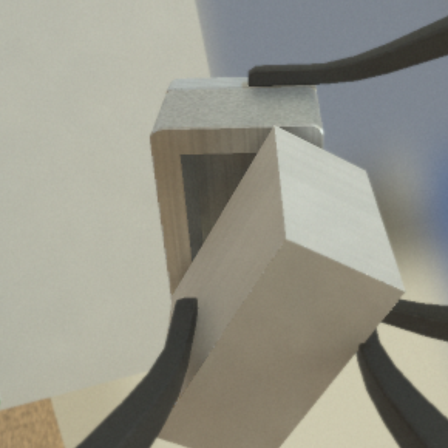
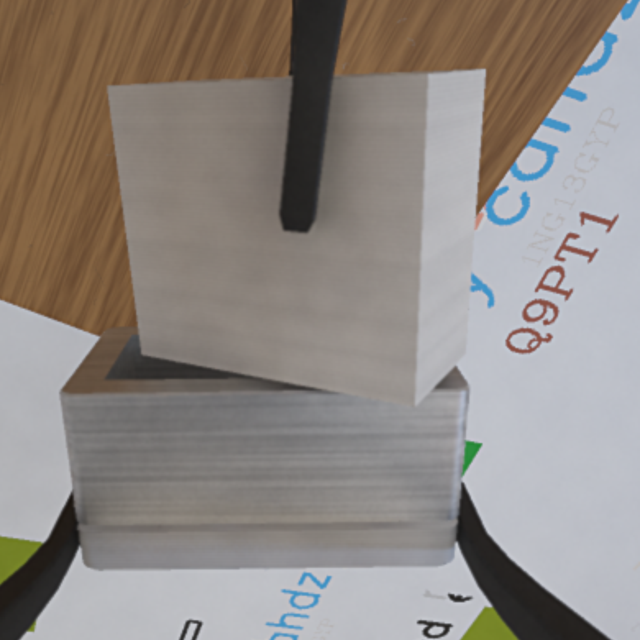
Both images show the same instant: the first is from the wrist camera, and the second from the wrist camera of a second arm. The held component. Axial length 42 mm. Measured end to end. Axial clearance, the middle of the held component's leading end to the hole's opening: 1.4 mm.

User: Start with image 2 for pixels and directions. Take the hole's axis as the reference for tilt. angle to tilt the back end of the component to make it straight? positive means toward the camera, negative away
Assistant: -2°
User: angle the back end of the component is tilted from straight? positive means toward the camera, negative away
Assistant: +2°
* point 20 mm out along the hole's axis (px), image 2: (263, 237)
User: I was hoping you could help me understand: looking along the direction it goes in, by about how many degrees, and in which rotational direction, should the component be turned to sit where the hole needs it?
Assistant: 31° counterclockwise
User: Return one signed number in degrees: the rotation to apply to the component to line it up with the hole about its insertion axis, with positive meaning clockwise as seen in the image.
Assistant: -31
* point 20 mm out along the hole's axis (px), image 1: (240, 307)
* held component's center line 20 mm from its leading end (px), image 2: (295, 234)
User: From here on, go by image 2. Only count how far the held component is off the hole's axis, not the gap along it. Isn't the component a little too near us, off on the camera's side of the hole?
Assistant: Yes
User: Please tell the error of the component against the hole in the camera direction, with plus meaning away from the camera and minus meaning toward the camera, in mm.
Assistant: -4.9 mm
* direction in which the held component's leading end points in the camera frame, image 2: [0.04, 0.90, 0.42]
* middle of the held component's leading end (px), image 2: (299, 354)
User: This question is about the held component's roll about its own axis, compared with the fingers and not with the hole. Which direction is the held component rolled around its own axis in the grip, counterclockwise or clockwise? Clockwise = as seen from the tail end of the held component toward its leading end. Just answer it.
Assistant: clockwise
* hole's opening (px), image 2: (266, 353)
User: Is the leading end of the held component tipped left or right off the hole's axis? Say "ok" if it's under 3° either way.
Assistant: ok
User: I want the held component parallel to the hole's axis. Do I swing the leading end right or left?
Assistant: left
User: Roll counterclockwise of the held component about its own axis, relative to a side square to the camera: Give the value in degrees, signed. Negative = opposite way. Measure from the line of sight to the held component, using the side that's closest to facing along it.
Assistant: -30
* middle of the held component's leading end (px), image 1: (264, 236)
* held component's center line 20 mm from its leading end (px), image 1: (267, 290)
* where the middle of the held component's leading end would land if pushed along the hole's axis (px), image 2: (299, 362)
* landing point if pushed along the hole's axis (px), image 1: (264, 233)
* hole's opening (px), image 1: (244, 254)
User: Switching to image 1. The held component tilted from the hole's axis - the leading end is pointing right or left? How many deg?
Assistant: 2° left
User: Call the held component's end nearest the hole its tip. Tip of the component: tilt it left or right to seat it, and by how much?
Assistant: Right by 2°
